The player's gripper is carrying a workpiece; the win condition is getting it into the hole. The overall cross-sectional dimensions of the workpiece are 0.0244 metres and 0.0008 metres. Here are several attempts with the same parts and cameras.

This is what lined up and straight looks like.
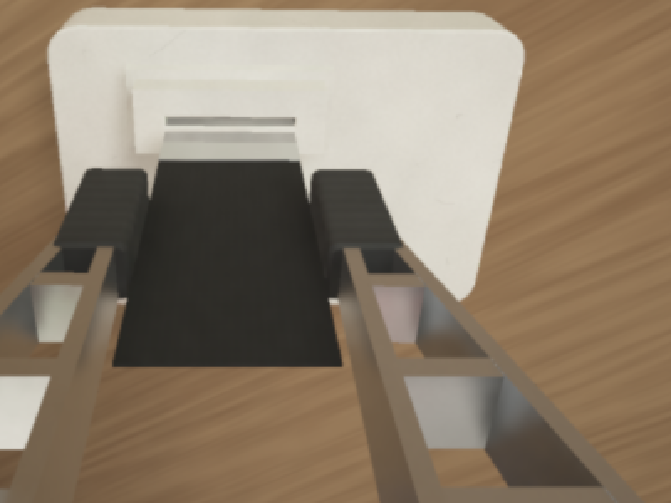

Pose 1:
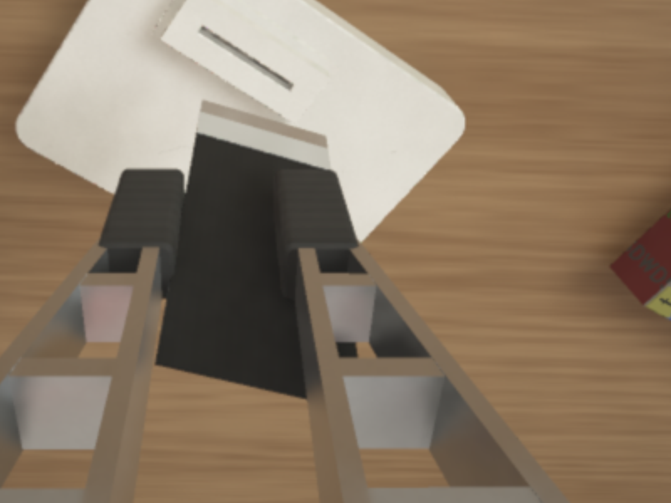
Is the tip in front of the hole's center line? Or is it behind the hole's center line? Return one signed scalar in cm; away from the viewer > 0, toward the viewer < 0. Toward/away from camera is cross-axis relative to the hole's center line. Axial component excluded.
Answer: 0.21
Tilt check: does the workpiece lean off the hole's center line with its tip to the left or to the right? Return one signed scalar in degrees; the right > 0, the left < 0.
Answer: 4
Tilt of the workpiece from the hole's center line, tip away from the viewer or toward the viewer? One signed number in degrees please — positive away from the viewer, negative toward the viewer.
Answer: -8
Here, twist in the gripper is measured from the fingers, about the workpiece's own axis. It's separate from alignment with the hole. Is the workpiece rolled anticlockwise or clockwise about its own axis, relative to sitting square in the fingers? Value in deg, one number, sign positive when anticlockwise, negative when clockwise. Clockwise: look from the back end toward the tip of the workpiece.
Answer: -17
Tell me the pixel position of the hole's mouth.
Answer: (247, 59)
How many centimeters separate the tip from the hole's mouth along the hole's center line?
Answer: 2.65 cm

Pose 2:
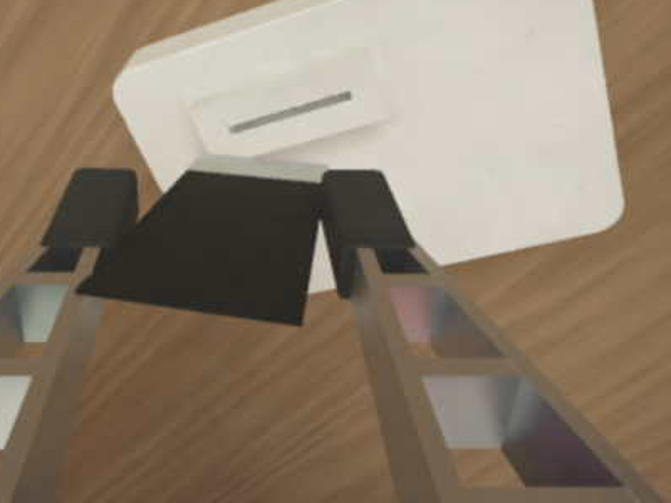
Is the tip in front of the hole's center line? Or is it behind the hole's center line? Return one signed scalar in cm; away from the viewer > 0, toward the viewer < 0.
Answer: 0.56
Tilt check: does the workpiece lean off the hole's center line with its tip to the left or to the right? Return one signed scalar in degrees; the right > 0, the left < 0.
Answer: 7
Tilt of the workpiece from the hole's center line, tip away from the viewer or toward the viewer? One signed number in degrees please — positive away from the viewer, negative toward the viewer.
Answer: 16
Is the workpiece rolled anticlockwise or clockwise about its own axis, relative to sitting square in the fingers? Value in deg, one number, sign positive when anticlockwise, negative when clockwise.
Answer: -1
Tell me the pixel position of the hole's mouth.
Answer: (288, 114)
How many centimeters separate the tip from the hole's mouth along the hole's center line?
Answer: 0.87 cm

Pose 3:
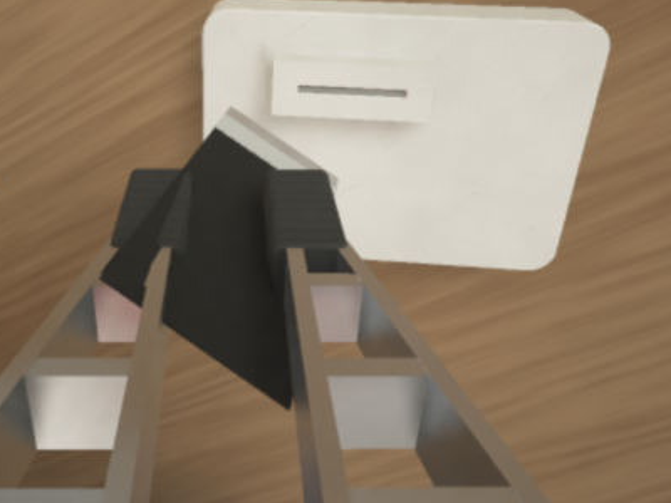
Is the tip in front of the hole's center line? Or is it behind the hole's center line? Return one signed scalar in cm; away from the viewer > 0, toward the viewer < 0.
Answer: -0.39
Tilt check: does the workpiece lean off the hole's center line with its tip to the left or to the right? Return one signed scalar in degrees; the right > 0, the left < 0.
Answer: 9
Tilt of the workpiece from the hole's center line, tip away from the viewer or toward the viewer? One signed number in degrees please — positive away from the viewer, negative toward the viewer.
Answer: 4
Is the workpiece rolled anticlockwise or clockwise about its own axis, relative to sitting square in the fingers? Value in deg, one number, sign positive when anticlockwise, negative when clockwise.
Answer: -30
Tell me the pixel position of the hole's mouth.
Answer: (352, 92)
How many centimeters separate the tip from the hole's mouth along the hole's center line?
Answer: 3.06 cm

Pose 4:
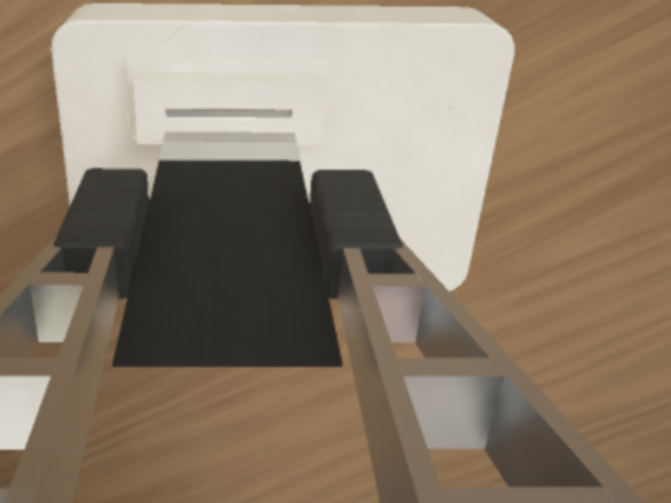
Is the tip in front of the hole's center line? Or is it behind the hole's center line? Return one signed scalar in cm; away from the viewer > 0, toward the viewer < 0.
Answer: 0.00
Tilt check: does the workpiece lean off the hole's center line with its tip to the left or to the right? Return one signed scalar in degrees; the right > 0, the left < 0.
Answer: 0
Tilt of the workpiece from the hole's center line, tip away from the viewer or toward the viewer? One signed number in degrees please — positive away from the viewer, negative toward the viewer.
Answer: 0
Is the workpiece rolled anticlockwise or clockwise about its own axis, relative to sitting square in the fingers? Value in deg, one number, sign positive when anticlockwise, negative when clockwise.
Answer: 0
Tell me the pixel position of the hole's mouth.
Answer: (228, 114)
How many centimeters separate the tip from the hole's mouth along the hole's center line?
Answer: 0.84 cm

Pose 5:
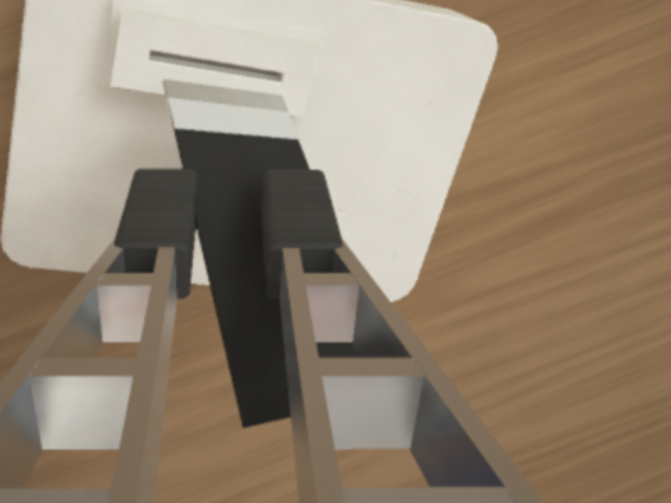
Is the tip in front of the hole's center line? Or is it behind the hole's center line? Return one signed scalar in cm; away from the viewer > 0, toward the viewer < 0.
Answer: 0.21
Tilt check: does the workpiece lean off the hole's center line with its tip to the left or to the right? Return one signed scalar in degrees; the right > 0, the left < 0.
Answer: -1
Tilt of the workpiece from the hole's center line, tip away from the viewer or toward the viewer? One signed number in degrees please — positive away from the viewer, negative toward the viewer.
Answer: -34
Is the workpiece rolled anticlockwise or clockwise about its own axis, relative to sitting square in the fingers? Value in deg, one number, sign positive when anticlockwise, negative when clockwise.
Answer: -28
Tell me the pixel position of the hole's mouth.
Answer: (217, 67)
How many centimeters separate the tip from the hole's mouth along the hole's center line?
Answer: 0.70 cm

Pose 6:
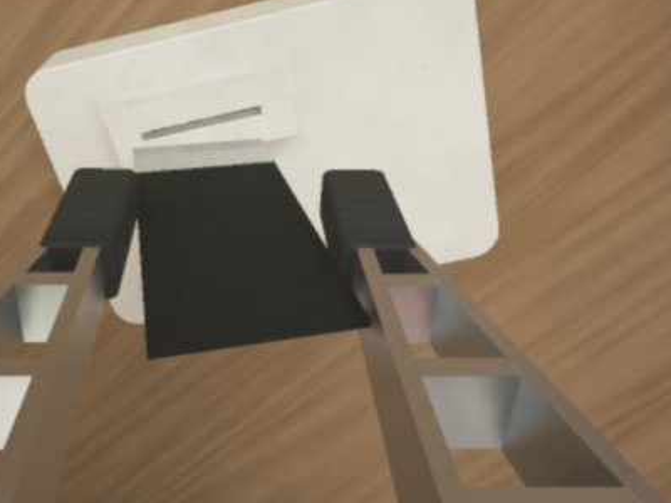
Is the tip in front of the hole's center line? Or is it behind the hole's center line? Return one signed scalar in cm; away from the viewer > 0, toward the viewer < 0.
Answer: -0.03
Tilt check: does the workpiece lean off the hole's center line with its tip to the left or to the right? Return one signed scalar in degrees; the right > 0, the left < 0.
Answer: -11
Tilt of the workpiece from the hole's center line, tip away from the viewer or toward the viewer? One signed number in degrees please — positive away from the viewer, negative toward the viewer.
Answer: 5
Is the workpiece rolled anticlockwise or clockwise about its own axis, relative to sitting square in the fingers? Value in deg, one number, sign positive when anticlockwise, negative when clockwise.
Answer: 0
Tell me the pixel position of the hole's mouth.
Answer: (200, 124)
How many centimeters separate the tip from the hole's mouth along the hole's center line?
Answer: 0.97 cm

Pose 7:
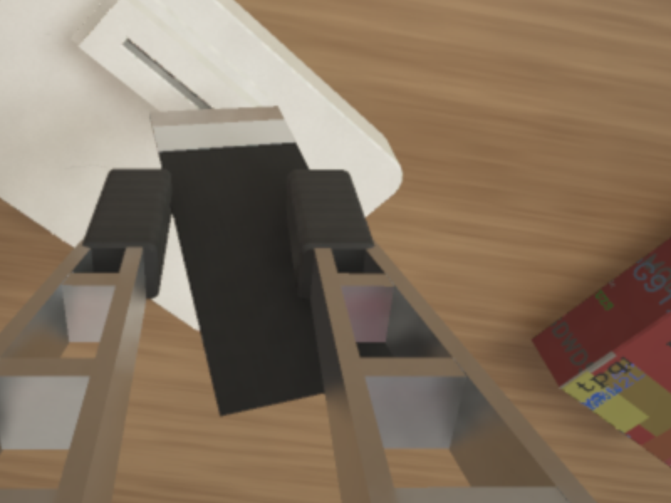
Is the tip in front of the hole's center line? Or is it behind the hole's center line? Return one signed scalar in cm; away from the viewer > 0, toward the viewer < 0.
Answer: -0.15
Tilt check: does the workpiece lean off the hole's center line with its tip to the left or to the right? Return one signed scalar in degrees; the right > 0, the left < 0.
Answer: -17
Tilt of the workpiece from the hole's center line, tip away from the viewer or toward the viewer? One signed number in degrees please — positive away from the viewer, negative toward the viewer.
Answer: -12
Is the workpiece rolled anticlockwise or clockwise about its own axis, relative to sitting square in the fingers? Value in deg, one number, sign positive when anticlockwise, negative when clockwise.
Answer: -9
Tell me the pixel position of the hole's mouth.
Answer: (173, 81)
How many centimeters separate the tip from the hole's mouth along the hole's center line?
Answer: 1.35 cm
